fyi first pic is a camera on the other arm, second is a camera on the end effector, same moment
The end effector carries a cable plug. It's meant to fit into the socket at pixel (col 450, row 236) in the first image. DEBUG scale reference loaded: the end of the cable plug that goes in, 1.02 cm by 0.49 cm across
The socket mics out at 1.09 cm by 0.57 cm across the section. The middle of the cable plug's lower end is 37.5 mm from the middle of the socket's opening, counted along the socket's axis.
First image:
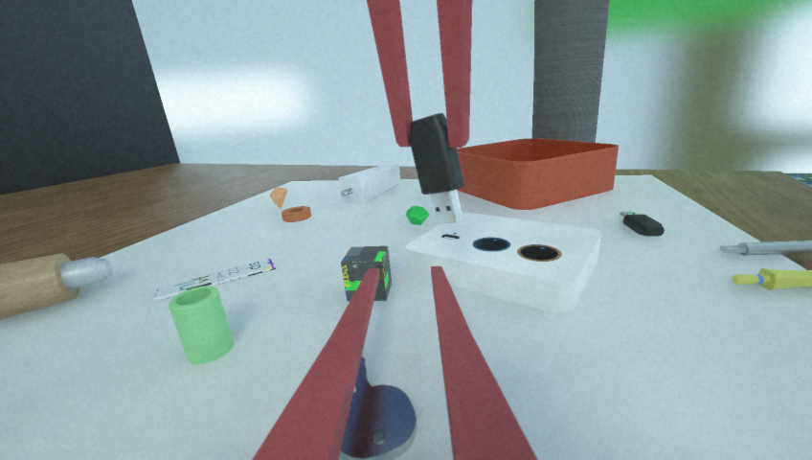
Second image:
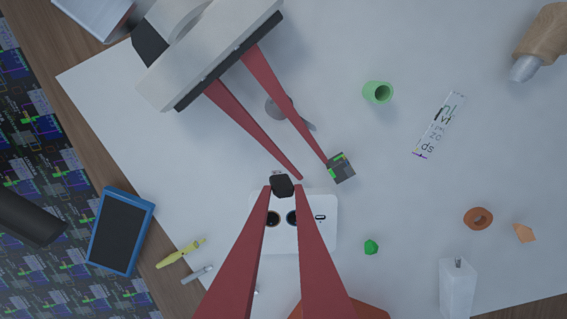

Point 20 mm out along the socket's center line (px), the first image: (449,205)
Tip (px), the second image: (276,172)
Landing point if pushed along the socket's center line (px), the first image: (453,312)
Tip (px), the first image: (449,221)
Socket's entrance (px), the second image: (320,217)

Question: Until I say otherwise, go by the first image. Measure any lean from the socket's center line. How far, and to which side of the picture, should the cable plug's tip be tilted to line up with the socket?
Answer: 10° to the left

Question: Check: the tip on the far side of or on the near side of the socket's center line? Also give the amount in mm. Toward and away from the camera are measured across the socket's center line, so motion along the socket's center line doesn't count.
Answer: 80.1 mm to the near side

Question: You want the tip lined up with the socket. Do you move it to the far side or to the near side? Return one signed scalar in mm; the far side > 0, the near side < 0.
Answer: +80.1

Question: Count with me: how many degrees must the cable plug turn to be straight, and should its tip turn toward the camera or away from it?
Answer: 6 degrees, away from the camera.

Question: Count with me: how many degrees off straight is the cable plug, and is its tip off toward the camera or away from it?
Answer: 6 degrees, toward the camera.
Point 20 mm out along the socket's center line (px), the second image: (323,229)
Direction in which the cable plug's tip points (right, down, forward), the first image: [0.24, 0.95, 0.21]
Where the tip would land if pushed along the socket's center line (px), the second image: (278,157)

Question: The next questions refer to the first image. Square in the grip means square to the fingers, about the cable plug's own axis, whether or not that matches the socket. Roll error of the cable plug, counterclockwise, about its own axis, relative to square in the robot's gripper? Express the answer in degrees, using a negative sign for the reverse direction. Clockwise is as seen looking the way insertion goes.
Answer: 0
